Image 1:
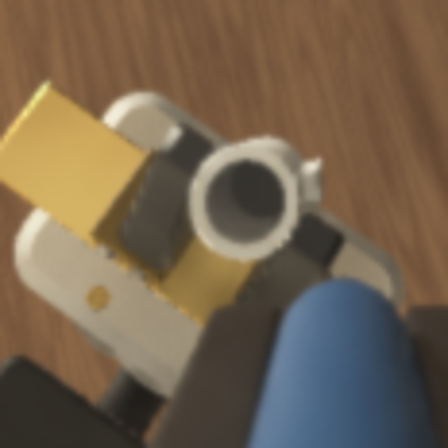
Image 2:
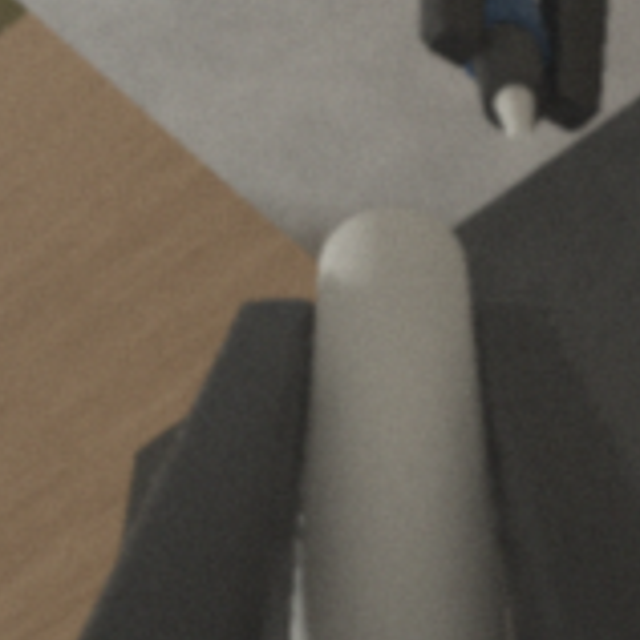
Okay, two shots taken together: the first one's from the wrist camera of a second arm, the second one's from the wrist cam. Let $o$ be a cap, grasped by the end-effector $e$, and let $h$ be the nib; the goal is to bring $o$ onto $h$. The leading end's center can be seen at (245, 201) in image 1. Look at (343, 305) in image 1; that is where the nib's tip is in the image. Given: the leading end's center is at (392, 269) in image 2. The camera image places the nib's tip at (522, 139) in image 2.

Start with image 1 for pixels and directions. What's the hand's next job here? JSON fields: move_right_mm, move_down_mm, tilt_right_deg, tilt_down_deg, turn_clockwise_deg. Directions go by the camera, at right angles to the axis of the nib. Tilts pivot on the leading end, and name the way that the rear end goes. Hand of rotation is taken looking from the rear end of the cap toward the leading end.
{"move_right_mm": 12.1, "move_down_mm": 8.3, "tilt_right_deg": 1, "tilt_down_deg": -1, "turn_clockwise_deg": 0}
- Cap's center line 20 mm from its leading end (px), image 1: (255, 191)
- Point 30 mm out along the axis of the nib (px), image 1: (343, 264)
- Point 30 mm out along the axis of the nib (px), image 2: (560, 317)
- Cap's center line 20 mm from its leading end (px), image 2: (395, 423)
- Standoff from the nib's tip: 22.8 mm
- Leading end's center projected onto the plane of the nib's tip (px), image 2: (390, 141)
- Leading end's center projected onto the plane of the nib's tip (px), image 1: (227, 220)
